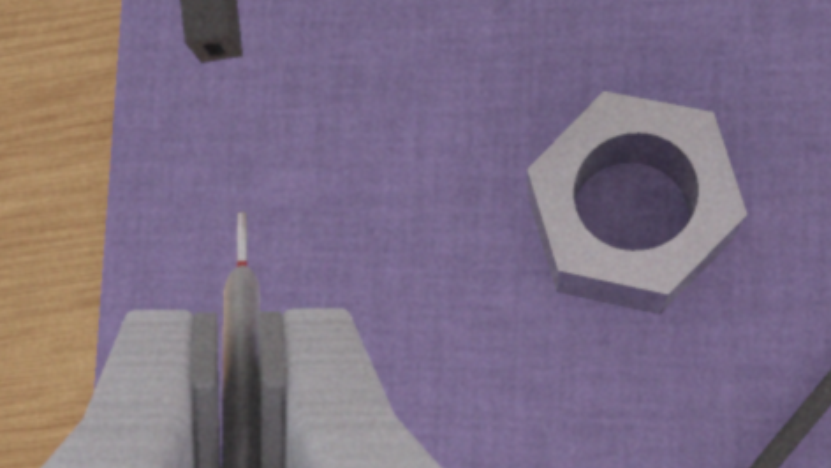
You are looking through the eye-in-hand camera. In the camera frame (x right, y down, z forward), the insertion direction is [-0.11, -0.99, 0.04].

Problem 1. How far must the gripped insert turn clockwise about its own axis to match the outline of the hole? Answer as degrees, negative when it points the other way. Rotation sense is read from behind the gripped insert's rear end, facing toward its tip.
-14

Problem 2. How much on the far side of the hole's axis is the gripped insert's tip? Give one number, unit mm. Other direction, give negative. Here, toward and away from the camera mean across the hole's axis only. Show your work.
Tip at (242,222), hole at (214,49)
Gap along the axis ≈ 16.0 mm
Pushed straight in, it lands at (224,54)
Its miss has a component of 6.1 px away from the camera
Scale that way ≈ 3.31 px/mm
Offset = 6.1 / 3.31 = 1.8 mm
Final answer: 1.8

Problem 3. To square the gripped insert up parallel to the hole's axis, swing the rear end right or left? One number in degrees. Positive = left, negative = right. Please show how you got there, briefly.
Tip at (242,222)
20 mm back along its center line: (240,416)
If it were straight, that would be at (265,434)
The difference has a component of 22.3 px left
At about 11.03 px/mm, that's 22.3 / 11.03 = 2.0 mm
Its rear end leans asin(2.0 / 20) = 6° that way, so its tip points right
Final answer: -6

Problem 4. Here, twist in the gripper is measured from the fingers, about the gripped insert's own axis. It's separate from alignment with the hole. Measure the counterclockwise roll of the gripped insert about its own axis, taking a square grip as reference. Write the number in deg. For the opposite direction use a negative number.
-1

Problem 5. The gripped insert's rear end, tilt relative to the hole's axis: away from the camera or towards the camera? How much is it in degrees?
towards, 21°

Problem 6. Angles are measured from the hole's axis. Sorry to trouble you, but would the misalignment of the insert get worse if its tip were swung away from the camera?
Yes

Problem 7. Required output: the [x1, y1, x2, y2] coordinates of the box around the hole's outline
[203, 43, 225, 56]

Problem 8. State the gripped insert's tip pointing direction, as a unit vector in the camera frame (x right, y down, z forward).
[0.00, -0.92, 0.40]
